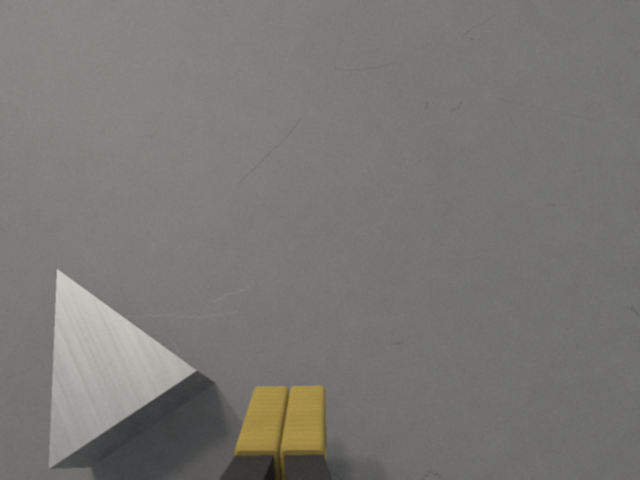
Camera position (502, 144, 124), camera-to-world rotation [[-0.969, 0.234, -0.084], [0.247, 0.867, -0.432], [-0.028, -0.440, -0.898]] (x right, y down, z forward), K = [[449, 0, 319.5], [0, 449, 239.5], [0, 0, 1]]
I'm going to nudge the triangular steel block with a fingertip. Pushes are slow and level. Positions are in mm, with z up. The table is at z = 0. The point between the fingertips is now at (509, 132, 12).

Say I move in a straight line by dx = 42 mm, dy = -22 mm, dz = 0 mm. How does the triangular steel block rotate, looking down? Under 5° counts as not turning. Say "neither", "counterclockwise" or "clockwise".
counterclockwise

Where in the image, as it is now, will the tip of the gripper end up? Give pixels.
(108, 364)
